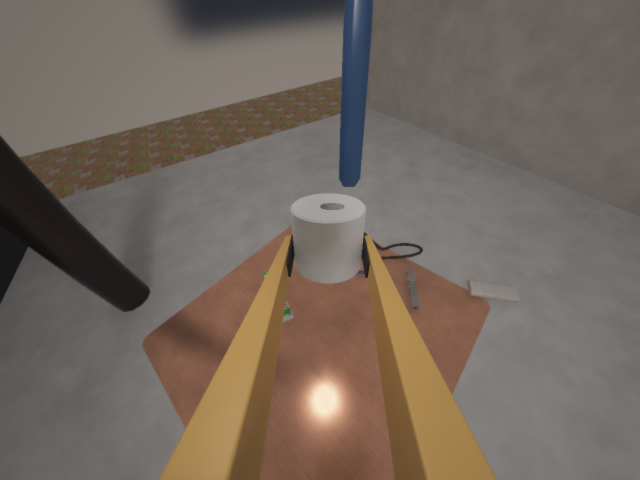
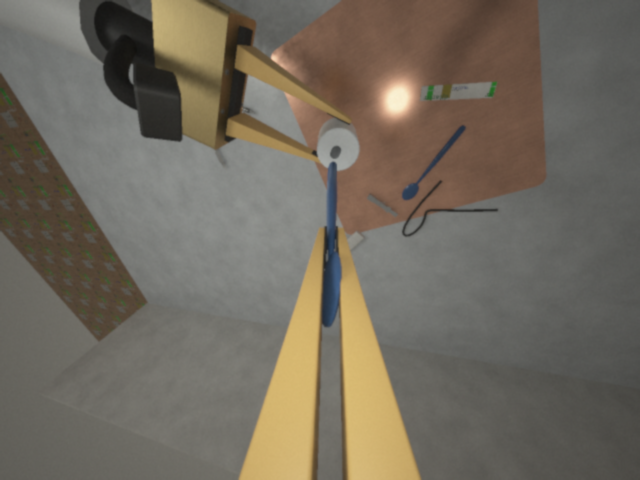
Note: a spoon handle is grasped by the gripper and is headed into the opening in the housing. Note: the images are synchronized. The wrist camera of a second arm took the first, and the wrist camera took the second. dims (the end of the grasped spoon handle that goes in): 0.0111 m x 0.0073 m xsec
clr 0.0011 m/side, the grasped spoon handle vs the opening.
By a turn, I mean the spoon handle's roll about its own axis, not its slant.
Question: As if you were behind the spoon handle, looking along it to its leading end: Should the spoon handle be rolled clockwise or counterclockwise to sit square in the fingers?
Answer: Counterclockwise
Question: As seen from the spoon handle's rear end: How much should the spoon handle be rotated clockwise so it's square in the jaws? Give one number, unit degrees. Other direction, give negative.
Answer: -19
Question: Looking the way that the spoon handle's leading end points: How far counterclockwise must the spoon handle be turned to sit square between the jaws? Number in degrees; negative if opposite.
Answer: +19
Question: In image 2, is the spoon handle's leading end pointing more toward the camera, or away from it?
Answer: Away
